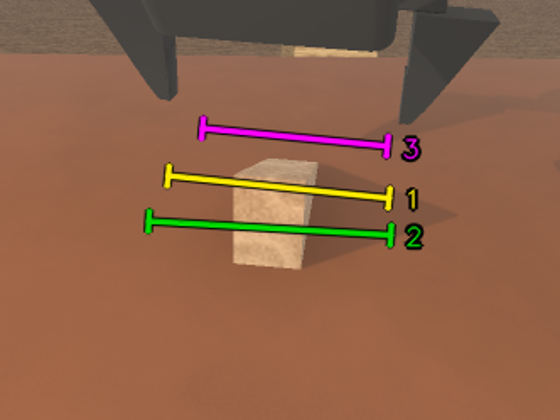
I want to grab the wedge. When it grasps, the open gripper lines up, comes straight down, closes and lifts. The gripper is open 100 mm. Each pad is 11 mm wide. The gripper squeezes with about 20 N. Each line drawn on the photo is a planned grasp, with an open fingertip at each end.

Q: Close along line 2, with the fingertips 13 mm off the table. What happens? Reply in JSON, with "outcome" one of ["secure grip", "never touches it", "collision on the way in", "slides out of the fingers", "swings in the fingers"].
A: {"outcome": "secure grip"}
